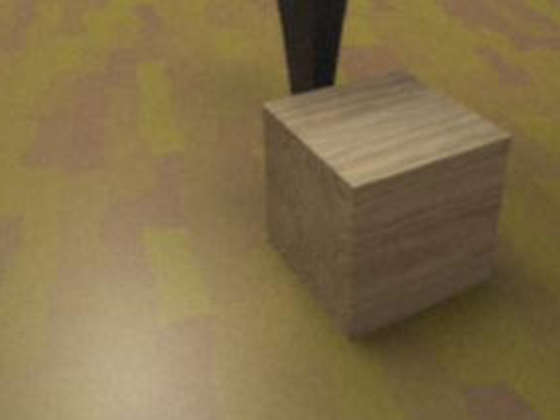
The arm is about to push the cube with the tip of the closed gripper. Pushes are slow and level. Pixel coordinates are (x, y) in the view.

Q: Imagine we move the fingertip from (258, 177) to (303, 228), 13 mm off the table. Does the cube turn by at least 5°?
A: Yes
